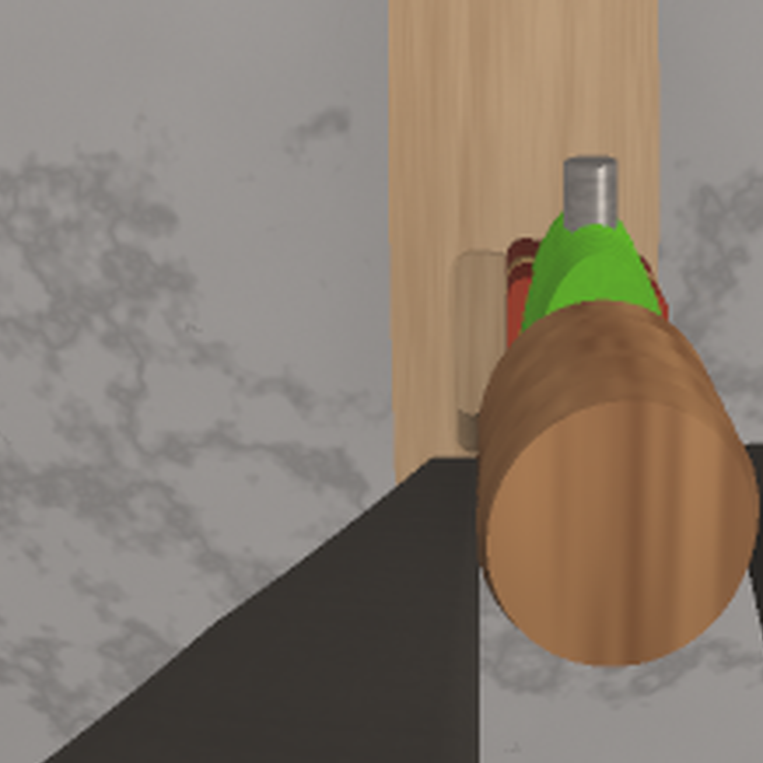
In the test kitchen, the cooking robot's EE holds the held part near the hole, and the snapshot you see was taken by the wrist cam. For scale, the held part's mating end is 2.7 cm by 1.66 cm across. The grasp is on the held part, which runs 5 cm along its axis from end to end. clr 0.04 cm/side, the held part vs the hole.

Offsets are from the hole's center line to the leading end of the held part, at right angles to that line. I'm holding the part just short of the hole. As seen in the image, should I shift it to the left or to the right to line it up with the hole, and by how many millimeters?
To the left, 6.1 mm
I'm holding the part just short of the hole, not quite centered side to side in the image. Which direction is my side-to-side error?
Rightward.
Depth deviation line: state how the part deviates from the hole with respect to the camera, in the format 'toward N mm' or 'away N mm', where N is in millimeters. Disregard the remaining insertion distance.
toward 1.6 mm
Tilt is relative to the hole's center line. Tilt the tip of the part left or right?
Left
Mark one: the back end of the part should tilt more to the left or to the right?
right
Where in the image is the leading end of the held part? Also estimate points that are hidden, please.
(577, 336)
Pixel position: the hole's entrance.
(529, 357)
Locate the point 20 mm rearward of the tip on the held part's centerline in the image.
(591, 402)
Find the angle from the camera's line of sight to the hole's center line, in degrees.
23
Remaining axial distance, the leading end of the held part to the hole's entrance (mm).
1.2 mm
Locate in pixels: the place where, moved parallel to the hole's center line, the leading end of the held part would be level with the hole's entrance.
(576, 333)
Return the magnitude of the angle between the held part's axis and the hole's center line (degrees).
3
